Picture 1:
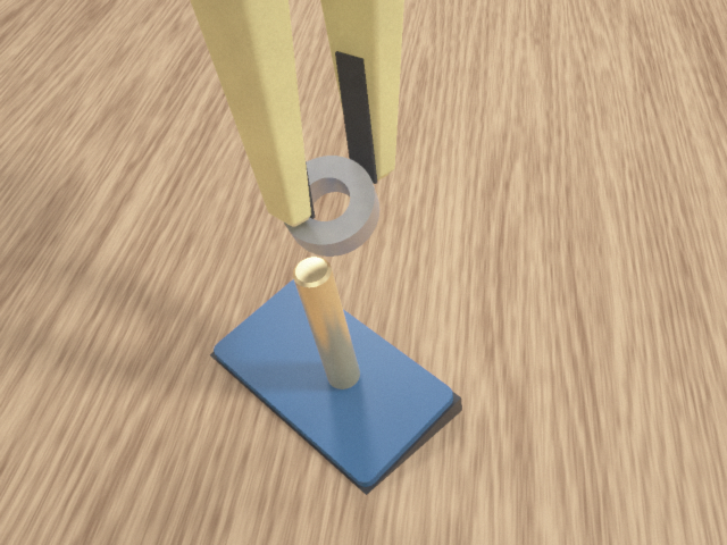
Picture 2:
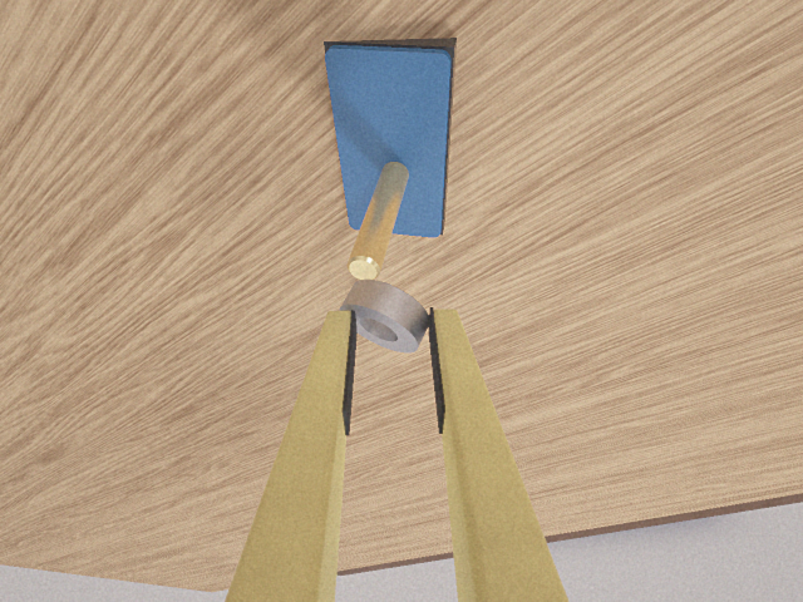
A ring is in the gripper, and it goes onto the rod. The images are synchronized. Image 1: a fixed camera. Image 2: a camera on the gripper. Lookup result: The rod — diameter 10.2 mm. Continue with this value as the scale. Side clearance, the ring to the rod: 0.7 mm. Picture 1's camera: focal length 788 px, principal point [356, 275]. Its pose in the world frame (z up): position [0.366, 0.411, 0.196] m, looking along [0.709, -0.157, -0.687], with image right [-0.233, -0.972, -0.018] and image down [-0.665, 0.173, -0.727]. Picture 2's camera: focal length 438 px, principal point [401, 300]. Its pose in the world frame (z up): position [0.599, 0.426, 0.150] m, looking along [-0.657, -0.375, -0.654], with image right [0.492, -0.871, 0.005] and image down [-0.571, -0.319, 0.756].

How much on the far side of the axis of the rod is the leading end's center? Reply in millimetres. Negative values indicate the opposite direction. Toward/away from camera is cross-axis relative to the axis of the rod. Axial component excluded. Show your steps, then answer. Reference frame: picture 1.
Picture 1: leading end at [333, 213], rod at [311, 269]
Picture 2: leading end at [391, 304], rod at [362, 270]
Let g be the gap along the axis, d the offset away from picture 1's camera, and s the offset to the right in picture 1
s ≈ 9.2 mm
In picture 1 it looks 12.0 mm out along the axis: 0.66 g + 0.75 d - 0.03 s = 12.0
In picture 2 it looks 6.4 mm out along the axis: 0.74 g - 0.65 d + 0.16 s = 6.4
Solving: g = 11.9 mm, d = 5.9 mm
So: 5.9
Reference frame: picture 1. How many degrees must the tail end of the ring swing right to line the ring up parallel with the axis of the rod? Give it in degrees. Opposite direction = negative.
6
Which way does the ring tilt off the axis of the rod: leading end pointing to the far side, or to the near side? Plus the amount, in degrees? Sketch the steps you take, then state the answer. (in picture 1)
If it were straight, the ring would be seen about 45° from end-on
It's seen about 27° from end-on
Its tail end leans 45 - 27 = 18° to the near side, so its leading end points to the far side
So: 18° to the far side
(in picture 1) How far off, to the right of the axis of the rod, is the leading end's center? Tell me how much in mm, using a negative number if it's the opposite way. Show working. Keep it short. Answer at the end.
Leading end at [333, 213], rod at [311, 269]
Gap along the axis ≈ 11.8 mm
Pushed straight on, it lands at [341, 244]
Its miss has a component of 35.6 px right
Scale that way ≈ 3.86 px/mm
Offset = 35.6 / 3.86 = 9.2 mm
So: 9.2
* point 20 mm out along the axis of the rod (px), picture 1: [295, 216]
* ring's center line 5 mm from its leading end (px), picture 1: [329, 204]
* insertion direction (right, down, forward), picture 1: [0.15, 0.62, 0.77]
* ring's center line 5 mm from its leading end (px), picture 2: [383, 319]
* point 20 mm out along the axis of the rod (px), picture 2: [345, 323]
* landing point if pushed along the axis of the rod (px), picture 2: [399, 274]
